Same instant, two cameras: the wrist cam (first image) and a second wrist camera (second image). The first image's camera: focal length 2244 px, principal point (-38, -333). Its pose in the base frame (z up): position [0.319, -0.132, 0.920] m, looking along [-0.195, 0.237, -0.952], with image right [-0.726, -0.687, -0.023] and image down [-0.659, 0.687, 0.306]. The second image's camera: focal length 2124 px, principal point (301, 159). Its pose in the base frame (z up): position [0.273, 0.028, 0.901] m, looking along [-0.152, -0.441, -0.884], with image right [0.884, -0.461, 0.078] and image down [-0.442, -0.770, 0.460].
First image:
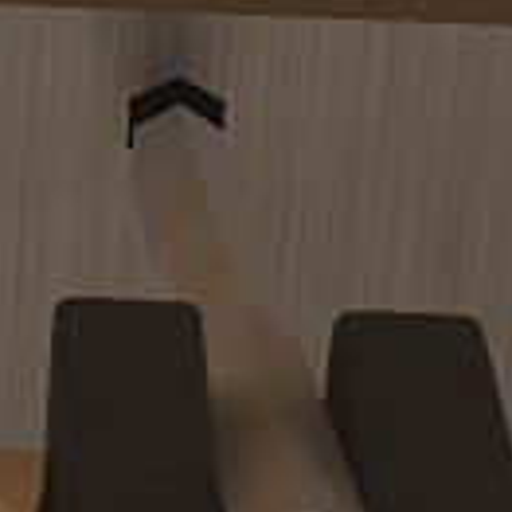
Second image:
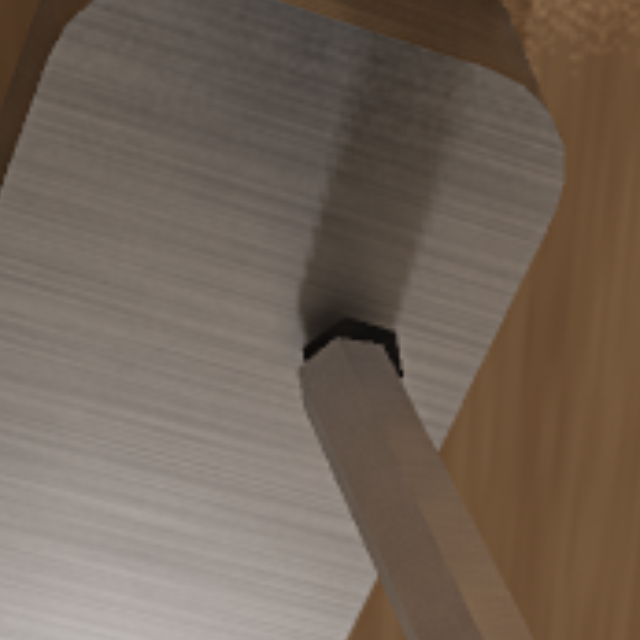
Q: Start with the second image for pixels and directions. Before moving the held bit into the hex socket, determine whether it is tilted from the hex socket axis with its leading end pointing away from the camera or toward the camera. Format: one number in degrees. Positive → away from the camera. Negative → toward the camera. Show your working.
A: If it were straight, the held bit would be seen about 34° from end-on
It's seen about 41° from end-on
Its rear end leans 41 - 34 = 7° away from the camera, so its leading end points toward the camera
Answer: -7

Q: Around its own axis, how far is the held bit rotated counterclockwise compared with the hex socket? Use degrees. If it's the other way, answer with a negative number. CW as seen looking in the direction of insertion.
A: 0

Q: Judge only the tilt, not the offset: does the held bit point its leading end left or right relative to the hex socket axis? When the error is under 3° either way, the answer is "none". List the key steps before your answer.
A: Leading end at (341, 372)
30 mm back along its center line: (455, 611)
If it were straight, that would be at (379, 594)
The difference has a component of 71.7 px right
At about 13.32 px/mm, that's 71.7 / 13.32 = 5.4 mm
Its rear end leans asin(5.4 / 30) = 10° that way, so its leading end points left
Answer: left
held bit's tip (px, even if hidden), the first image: (176, 152)
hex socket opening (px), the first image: (176, 125)
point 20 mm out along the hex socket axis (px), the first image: (193, 251)
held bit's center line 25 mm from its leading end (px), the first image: (206, 255)
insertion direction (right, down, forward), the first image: [0.02, -0.31, 0.95]
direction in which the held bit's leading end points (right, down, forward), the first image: [0.00, -0.10, 1.00]
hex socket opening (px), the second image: (352, 362)
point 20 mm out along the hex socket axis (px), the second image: (377, 499)
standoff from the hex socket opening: 2.3 mm
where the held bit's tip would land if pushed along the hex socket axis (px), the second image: (338, 358)
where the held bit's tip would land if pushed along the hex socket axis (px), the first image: (174, 138)

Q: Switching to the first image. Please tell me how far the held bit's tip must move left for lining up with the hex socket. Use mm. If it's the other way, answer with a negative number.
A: -0.3
